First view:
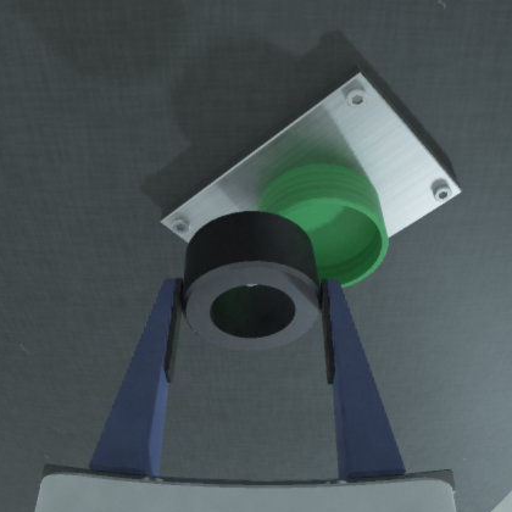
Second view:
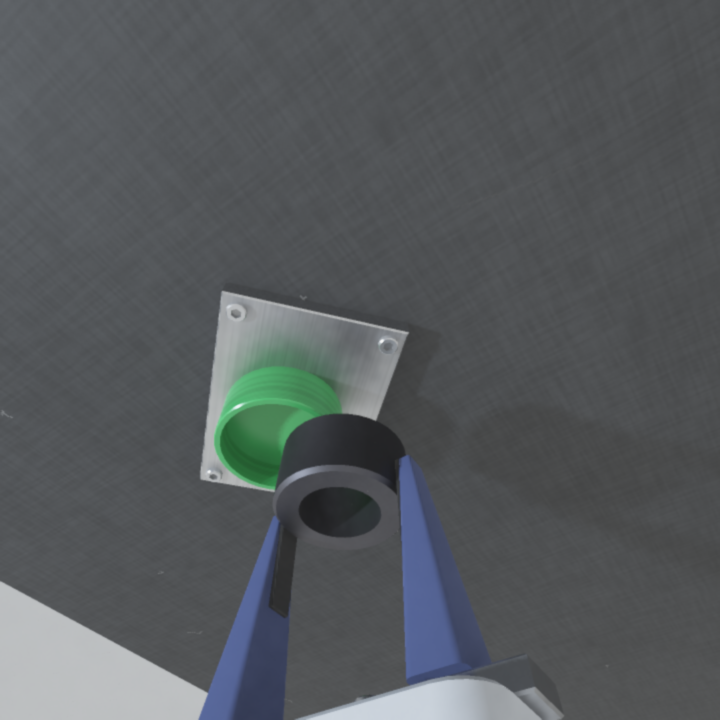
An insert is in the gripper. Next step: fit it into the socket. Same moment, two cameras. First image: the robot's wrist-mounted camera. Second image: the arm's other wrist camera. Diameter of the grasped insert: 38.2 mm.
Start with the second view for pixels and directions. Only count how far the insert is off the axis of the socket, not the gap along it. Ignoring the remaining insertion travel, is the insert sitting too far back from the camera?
No.
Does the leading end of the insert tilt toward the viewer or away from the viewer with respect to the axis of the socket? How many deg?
3 degrees toward
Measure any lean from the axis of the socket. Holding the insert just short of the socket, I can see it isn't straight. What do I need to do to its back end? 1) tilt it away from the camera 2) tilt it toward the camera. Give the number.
2
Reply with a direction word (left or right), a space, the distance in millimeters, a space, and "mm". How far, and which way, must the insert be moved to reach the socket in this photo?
left 21.8 mm
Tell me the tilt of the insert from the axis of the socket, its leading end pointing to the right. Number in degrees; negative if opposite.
2
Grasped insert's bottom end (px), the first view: (249, 259)
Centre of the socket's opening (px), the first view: (322, 249)
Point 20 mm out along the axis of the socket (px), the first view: (327, 297)
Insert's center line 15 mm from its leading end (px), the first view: (251, 297)
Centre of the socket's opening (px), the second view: (277, 448)
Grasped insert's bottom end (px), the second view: (344, 458)
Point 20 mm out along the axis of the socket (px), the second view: (269, 494)
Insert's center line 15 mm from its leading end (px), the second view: (341, 497)
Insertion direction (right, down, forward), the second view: [0.00, -0.57, 0.82]
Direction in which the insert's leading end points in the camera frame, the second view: [0.04, -0.61, 0.79]
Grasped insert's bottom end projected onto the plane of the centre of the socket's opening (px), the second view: (345, 433)
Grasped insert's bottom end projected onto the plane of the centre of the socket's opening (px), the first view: (250, 233)
